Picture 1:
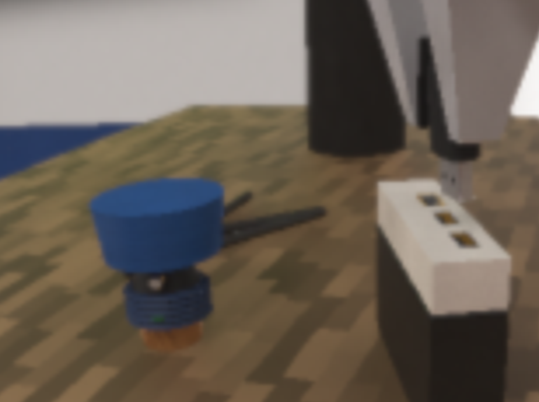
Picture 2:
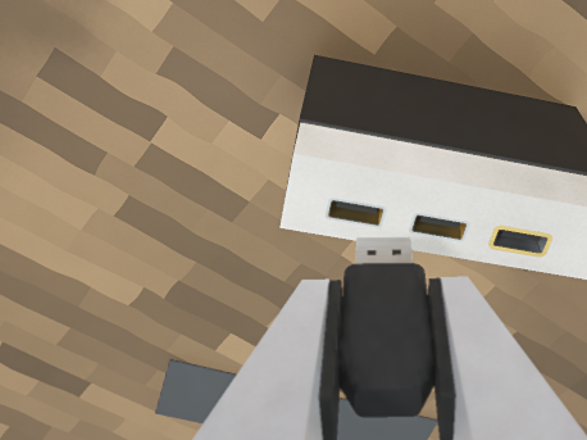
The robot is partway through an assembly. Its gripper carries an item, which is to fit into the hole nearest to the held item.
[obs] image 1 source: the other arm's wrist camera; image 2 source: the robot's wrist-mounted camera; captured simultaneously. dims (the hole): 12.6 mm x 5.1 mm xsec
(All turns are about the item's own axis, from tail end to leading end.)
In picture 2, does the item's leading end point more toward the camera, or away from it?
Away
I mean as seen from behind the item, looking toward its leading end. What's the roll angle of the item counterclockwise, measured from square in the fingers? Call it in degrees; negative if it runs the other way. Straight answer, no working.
-1
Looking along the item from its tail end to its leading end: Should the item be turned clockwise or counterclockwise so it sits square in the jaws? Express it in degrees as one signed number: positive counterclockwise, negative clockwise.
1
